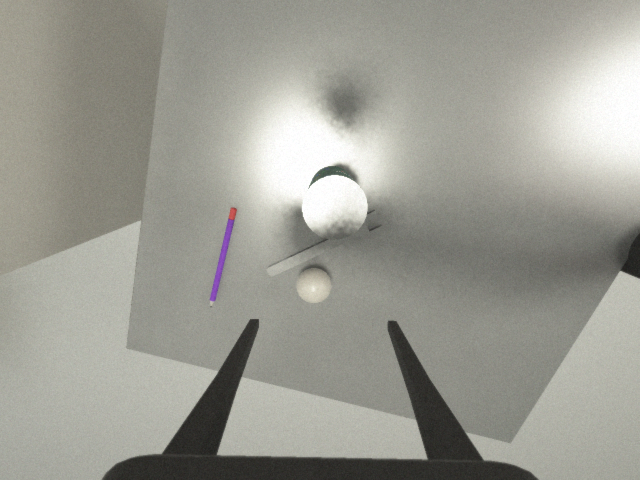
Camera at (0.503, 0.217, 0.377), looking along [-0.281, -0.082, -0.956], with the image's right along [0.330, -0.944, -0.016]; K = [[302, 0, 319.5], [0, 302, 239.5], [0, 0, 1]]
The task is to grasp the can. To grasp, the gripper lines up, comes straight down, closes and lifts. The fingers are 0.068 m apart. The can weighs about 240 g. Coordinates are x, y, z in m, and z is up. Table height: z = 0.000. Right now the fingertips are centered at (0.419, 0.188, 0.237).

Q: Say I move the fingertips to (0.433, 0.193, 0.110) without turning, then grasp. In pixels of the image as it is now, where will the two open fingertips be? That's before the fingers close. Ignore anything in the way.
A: (287, 231) and (361, 231)

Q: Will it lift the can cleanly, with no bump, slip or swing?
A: No
